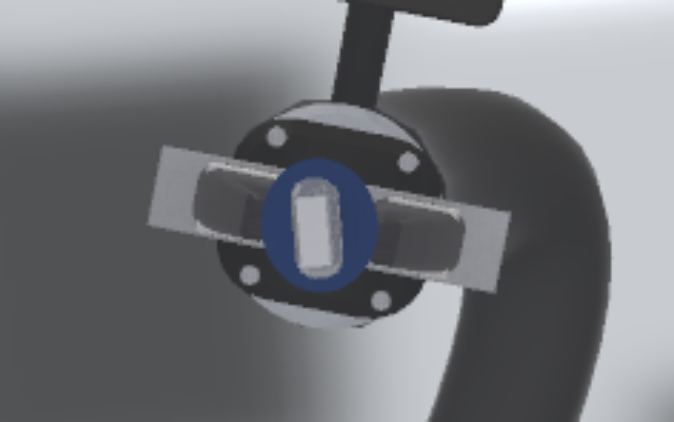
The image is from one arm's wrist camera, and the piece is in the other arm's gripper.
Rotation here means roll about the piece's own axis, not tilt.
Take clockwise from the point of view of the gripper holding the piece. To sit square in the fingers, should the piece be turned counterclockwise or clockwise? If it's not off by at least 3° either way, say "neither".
counterclockwise
